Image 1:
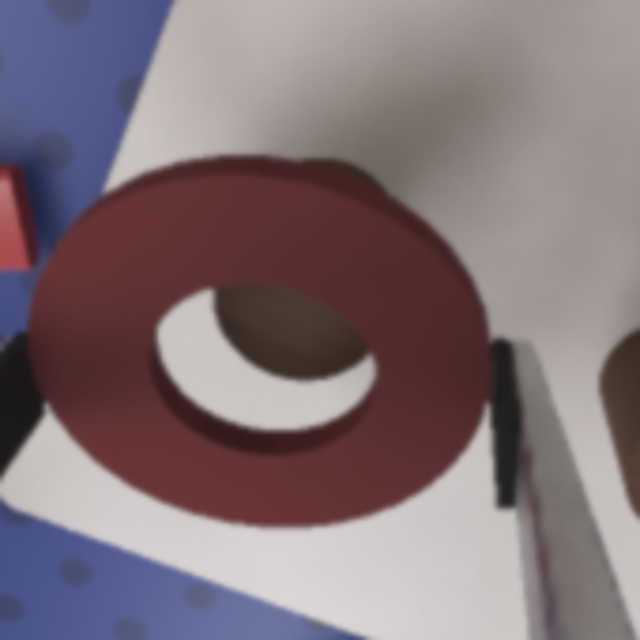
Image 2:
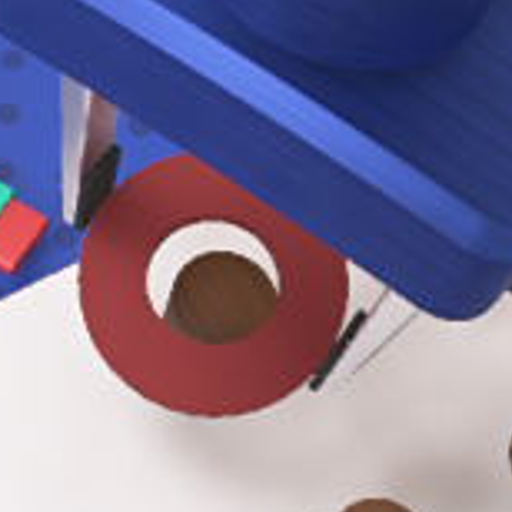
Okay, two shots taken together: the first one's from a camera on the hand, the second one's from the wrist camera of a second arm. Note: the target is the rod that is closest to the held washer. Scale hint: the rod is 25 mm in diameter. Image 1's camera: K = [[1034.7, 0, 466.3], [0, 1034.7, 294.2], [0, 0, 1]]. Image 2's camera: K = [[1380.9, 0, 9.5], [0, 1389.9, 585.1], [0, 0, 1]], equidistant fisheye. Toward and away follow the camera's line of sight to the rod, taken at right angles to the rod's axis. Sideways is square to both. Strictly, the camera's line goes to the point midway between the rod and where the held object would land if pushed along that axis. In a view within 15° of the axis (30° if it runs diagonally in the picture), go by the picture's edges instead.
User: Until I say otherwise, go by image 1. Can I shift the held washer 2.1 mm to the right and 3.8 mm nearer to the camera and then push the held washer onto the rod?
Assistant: Not yet. Tilt the held washer's rear end 4 deg to the left and 12 deg nearer to the camera, pivoting on its leading end. Then make that move, and push it straight on.
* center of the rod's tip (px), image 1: [300, 304]
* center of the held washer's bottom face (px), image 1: [269, 350]
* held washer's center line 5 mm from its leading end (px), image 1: [263, 374]
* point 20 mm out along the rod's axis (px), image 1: [279, 371]
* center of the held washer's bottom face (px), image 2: [212, 285]
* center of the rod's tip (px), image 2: [225, 299]
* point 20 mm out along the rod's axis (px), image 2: [241, 262]
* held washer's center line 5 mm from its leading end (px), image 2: [213, 279]
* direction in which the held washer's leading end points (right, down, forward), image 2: [0.10, 0.04, 0.99]
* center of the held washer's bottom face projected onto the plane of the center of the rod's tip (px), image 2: [206, 300]
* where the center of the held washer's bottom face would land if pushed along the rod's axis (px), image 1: [278, 322]
